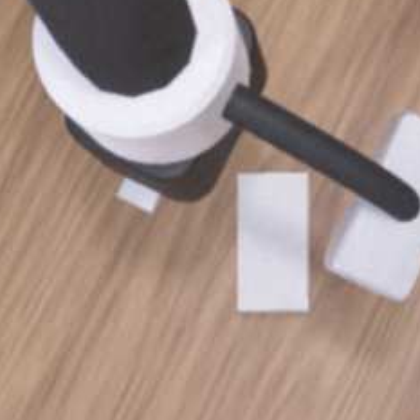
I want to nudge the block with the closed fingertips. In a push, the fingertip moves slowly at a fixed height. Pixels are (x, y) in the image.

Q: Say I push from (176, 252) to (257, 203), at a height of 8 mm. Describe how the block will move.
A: It slides, and turns clockwise by about 20° (seen from above).
